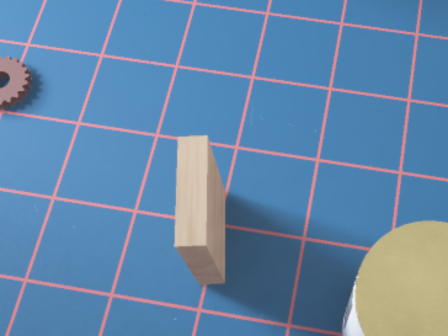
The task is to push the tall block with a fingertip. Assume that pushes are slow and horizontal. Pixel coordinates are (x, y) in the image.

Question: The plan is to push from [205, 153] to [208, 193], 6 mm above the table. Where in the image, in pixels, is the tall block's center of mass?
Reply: [203, 215]

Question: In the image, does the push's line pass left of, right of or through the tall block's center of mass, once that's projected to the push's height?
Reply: Through it

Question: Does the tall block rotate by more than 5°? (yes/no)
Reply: no
